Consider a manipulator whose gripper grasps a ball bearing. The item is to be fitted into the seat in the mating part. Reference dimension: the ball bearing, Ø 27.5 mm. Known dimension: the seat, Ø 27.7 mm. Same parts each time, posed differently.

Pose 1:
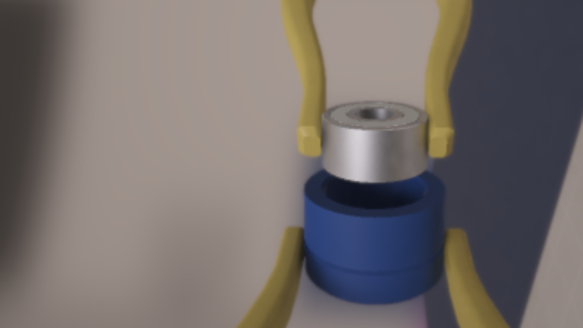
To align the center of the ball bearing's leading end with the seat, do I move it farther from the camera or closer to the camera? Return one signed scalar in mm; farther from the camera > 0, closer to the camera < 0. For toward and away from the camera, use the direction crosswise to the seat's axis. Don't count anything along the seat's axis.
6.4
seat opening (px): (374, 185)

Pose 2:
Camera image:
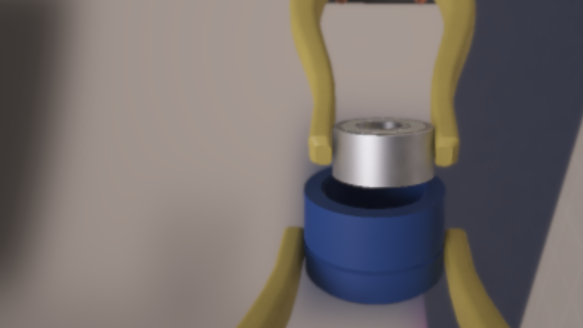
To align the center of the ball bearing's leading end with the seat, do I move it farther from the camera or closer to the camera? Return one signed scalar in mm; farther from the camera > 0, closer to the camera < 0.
1.4
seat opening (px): (374, 185)

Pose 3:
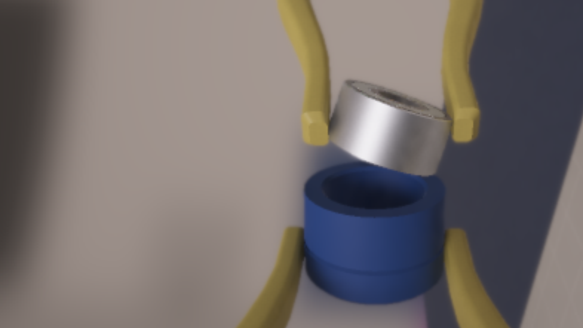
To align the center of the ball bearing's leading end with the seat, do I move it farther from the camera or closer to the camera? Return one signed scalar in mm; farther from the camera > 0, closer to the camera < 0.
20.0
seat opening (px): (374, 185)

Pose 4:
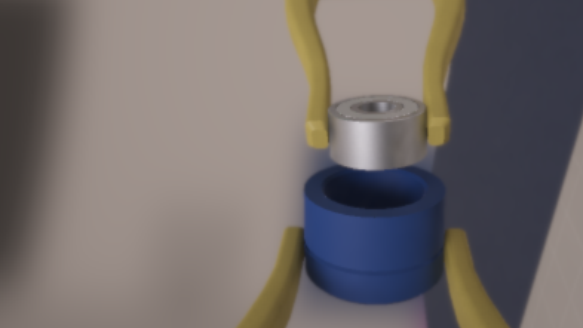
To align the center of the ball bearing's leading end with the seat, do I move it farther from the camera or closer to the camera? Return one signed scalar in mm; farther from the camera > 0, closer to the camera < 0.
-5.5
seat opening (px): (374, 185)

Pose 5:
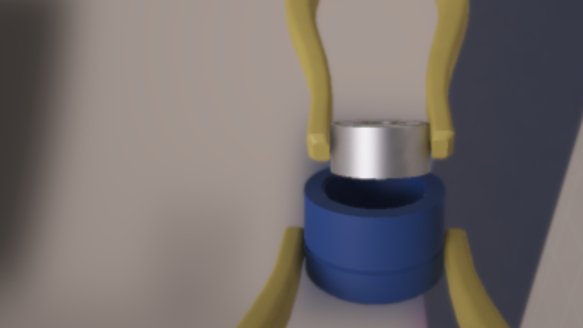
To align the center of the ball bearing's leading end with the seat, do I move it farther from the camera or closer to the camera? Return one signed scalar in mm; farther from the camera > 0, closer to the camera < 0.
-1.7
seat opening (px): (374, 185)

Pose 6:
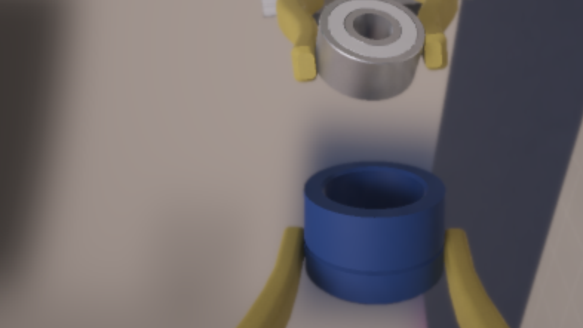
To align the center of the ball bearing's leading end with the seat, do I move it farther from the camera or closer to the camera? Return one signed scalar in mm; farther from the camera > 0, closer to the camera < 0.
-2.0
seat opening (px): (374, 185)

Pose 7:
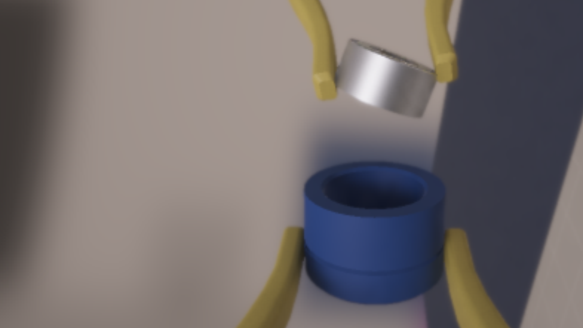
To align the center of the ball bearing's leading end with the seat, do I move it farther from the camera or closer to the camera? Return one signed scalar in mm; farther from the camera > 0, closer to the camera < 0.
-9.0
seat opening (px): (374, 185)

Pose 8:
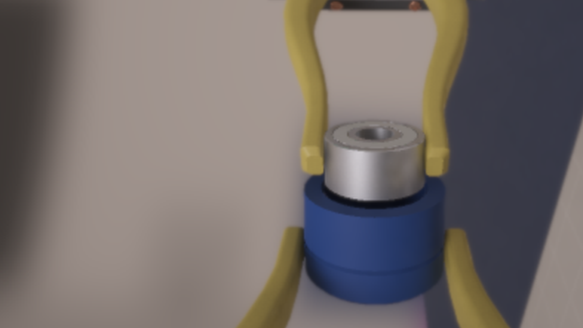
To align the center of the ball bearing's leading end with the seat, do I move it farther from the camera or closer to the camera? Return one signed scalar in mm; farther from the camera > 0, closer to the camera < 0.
0.0
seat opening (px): (374, 185)
